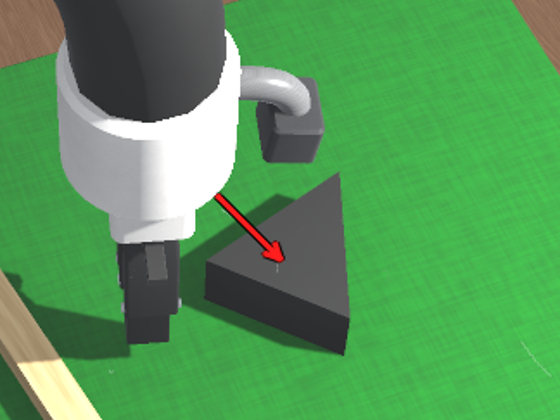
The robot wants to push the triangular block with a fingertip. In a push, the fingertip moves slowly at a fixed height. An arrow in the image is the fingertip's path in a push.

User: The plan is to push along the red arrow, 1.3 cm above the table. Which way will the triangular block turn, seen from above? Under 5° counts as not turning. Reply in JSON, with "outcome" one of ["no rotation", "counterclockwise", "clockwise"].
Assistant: {"outcome": "no rotation"}
